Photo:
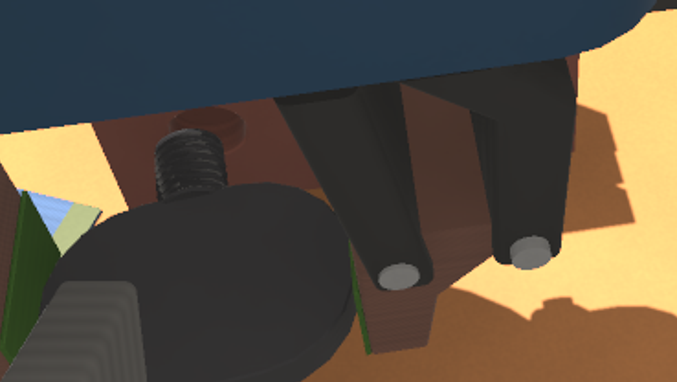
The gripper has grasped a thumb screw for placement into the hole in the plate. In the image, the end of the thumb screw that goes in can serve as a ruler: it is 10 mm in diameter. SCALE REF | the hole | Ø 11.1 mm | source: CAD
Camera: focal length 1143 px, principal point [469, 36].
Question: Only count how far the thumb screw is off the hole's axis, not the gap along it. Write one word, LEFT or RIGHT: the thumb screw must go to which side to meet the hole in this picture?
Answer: RIGHT

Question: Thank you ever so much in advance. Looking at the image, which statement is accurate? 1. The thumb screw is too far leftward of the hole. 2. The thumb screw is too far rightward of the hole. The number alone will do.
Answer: 1

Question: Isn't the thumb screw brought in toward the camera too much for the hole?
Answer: No

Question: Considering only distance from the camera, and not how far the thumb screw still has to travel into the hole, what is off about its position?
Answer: It is too far from the camera

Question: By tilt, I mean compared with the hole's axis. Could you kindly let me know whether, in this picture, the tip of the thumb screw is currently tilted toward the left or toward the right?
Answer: The tip is tilted toward the left.

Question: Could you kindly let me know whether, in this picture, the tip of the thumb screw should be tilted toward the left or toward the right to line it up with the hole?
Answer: The tip should be tilted toward the right.

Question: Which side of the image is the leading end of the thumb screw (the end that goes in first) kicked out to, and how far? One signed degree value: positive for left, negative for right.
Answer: 5°
